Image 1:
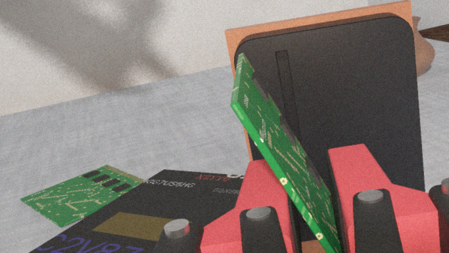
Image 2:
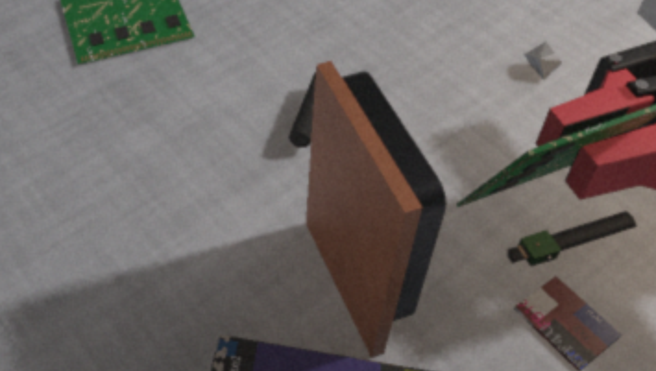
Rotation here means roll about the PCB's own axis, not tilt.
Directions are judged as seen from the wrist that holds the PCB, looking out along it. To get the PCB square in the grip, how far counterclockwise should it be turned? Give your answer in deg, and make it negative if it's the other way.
-21.7
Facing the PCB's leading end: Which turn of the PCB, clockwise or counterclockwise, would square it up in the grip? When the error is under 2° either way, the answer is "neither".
counterclockwise
